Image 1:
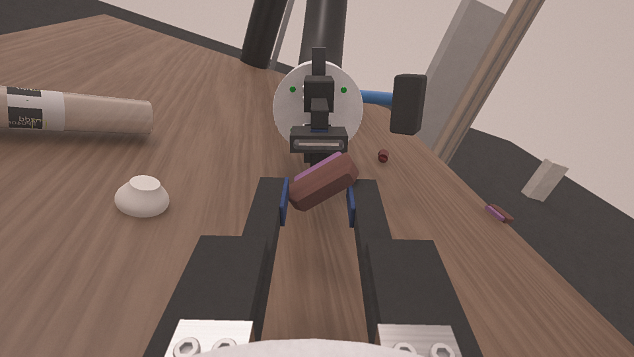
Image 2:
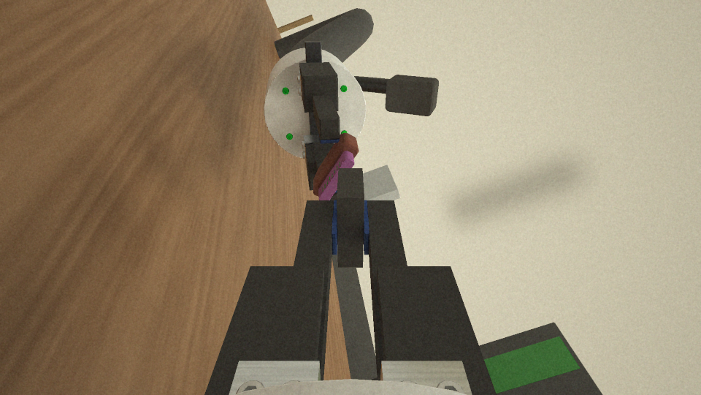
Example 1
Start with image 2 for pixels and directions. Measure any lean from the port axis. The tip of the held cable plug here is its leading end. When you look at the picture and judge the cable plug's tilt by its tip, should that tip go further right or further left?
The tip should go further left.

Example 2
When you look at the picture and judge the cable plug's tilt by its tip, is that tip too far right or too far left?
The tip is too far right.

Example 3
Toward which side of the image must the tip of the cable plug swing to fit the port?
Left

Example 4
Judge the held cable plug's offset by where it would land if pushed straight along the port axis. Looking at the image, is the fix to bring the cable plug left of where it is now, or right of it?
The fix is to bring it right.

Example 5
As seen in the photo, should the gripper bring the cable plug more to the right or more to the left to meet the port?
It should bring it more to the right.

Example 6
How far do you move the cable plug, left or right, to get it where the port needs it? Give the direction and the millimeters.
6.7 mm right

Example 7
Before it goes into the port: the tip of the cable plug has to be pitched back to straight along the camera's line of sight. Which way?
Toward the lens

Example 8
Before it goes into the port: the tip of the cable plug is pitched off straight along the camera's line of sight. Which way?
Away from the lens
